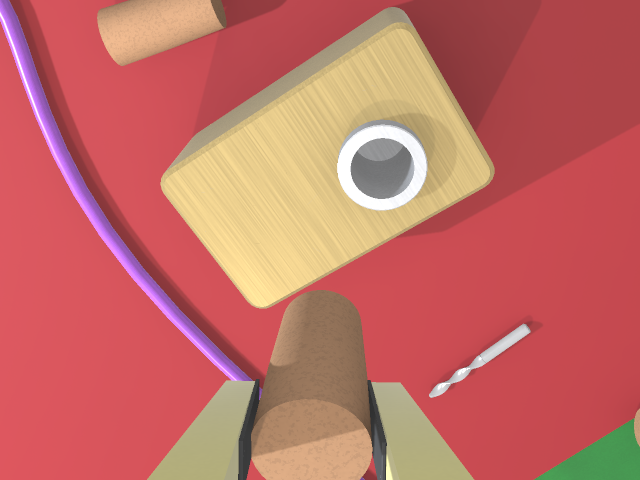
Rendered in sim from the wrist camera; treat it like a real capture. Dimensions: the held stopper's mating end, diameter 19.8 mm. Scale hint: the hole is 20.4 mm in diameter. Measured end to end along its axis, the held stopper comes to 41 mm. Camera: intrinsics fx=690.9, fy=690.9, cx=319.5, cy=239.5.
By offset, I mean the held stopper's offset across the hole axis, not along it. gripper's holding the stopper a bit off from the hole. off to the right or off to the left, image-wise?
to the left
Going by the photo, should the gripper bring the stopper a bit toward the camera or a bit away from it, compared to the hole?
A bit toward the camera, 10.7 mm.
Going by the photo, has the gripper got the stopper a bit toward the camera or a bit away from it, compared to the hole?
A bit away from the camera, 10.7 mm.
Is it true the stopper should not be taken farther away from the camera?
Yes
